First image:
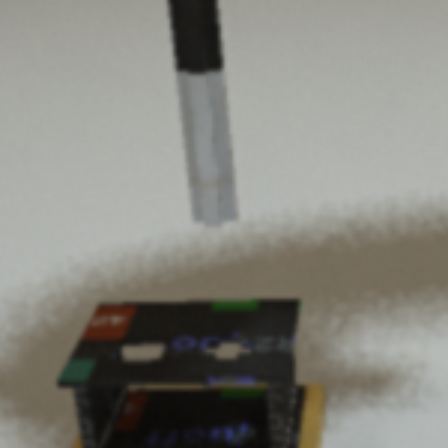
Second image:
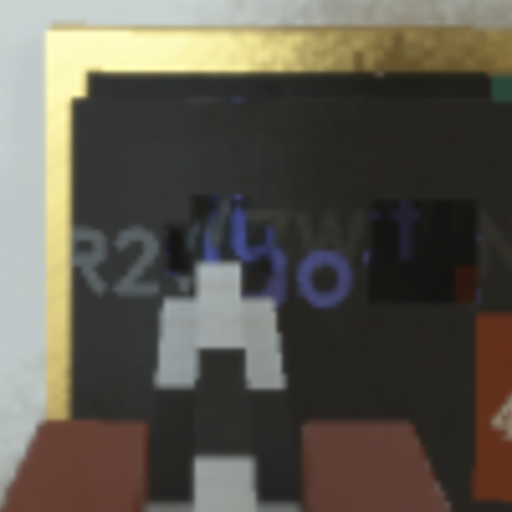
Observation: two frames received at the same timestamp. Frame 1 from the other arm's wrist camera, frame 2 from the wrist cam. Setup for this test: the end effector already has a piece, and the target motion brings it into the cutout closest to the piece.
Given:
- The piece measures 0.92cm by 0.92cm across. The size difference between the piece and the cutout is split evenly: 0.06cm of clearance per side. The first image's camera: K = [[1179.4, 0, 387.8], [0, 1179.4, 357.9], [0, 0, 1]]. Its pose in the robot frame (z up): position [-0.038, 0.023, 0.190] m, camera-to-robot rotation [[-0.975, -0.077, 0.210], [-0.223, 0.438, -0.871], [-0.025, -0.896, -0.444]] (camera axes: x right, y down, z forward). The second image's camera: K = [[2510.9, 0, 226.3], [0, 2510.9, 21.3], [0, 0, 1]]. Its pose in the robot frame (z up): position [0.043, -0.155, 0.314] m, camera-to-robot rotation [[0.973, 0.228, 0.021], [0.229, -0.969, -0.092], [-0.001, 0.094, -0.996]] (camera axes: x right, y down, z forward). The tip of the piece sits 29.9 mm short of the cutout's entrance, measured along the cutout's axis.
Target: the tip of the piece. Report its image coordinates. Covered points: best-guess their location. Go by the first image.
(215, 219)
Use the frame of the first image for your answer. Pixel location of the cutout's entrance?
(228, 346)
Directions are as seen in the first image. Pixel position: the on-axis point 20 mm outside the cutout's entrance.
(220, 263)
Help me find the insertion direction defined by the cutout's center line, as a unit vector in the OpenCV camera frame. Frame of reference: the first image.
[0.03, 0.90, 0.44]
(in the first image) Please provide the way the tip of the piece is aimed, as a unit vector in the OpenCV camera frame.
[0.03, 0.90, 0.44]
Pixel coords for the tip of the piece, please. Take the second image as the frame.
(218, 318)
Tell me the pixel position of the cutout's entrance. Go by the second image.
(219, 253)
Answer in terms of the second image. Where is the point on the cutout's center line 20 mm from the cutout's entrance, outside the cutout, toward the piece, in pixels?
(218, 295)
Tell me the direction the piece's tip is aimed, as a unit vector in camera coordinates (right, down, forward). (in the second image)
[-0.01, -0.09, 1.00]
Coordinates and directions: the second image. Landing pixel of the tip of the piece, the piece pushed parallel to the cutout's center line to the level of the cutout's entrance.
(219, 252)
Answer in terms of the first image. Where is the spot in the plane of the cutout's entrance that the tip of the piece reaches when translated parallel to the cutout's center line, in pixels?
(227, 347)
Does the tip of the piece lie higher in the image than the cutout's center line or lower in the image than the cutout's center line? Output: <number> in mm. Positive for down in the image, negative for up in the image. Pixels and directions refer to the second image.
0
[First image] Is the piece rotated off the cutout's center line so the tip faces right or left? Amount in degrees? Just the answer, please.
0°
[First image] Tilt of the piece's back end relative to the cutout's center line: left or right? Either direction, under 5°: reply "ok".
ok
